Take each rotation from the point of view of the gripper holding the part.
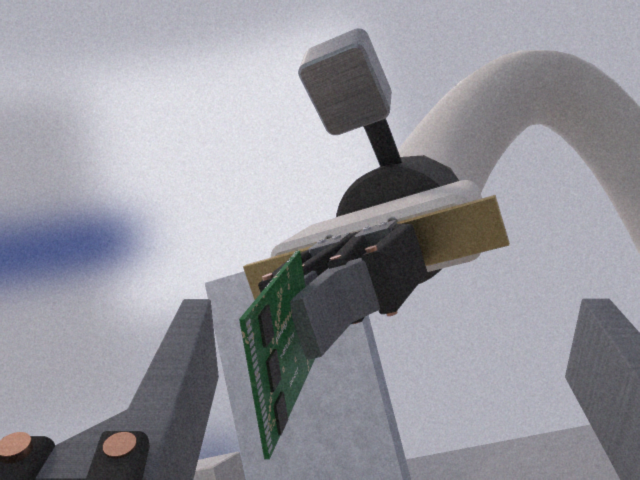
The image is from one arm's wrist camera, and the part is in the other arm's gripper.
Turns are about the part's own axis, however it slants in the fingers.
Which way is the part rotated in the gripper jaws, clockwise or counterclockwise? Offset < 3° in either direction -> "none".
counterclockwise
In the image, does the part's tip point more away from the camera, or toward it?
toward
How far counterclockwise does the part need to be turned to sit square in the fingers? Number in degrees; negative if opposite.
-12.3
